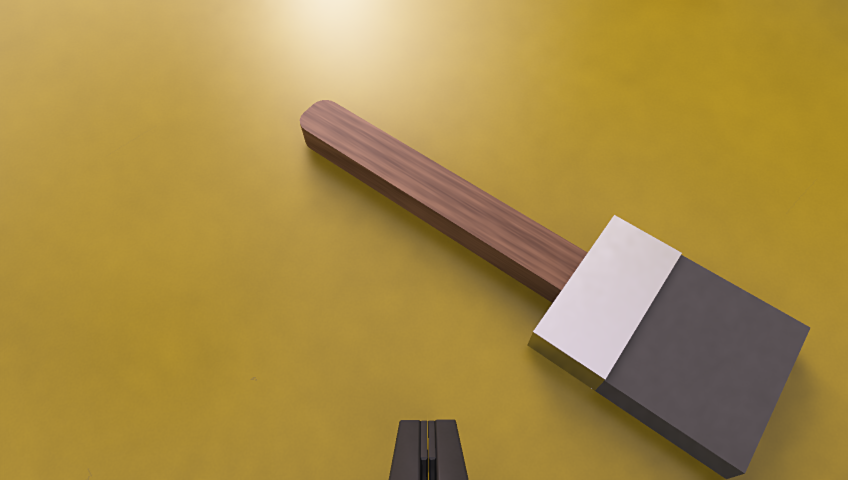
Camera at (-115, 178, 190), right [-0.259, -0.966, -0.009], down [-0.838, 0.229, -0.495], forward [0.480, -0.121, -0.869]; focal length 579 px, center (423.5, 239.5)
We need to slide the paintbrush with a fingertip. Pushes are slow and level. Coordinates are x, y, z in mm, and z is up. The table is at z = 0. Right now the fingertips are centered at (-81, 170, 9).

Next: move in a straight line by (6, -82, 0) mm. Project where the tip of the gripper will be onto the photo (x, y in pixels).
(668, 348)

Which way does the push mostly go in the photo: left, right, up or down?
right

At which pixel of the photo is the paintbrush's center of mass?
(566, 275)

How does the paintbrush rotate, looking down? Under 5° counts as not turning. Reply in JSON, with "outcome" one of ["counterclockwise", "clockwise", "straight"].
{"outcome": "counterclockwise"}
